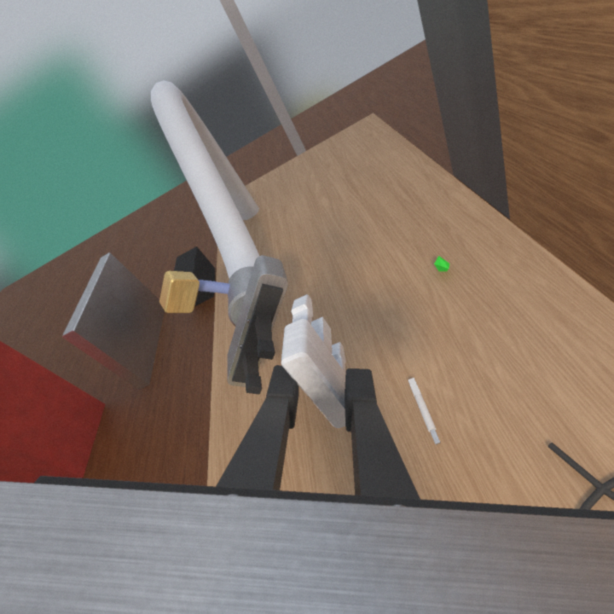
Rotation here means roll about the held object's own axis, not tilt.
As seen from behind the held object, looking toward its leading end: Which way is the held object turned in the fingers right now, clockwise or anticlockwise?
anticlockwise
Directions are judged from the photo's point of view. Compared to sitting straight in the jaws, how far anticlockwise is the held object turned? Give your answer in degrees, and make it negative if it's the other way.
29
